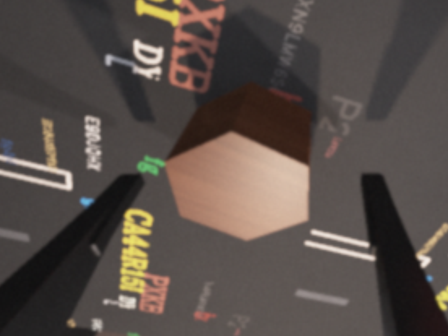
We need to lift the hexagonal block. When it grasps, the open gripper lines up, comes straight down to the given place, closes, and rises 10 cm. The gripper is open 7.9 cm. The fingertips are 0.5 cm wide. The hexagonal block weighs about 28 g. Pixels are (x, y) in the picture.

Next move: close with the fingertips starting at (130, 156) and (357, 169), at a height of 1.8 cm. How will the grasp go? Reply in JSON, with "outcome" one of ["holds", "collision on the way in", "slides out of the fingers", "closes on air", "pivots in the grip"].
{"outcome": "holds"}
